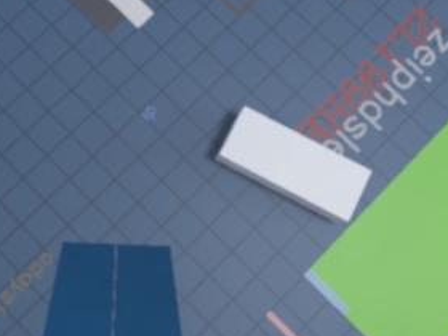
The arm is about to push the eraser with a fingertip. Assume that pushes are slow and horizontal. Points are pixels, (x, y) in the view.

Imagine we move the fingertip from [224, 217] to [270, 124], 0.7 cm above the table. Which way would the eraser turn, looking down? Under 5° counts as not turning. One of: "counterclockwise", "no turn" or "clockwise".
clockwise
